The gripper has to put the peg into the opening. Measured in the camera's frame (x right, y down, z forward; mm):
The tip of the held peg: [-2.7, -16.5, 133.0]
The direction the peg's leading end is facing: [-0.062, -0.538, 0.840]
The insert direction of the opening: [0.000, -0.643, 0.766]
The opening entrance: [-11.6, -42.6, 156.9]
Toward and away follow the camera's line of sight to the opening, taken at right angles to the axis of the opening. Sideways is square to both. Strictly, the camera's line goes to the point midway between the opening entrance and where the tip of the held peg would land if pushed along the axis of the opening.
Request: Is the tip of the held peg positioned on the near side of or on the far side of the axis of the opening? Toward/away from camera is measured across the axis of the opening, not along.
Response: far side

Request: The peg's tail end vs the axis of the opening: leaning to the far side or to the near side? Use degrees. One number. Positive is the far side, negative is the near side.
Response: -8

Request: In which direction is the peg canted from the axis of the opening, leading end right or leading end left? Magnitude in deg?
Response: 3° left

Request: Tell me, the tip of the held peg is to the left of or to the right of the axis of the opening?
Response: right
